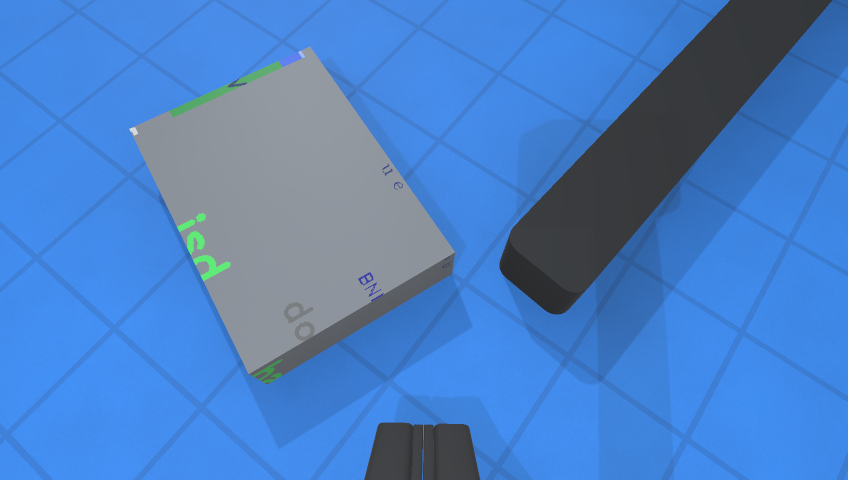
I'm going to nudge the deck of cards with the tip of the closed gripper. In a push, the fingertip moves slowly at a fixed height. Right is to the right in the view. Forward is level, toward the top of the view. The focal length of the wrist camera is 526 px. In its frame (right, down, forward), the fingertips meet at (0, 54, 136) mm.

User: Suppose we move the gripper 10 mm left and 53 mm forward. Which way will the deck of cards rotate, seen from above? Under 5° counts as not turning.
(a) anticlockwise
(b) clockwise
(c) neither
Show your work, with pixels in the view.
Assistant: The push goes from (423, 448) to (389, 257).
In the view, it goes mostly up.
The center of mass is at (290, 201). Projected to the push's height, it's at (288, 196).
The push's line passes right of the center of mass.
Pushing up, right of the center of mass, turns it counterclockwise.
Answer: a

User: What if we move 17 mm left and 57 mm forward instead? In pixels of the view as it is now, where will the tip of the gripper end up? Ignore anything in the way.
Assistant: (368, 247)

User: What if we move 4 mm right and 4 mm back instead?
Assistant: (437, 464)

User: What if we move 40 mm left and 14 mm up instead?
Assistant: (251, 446)
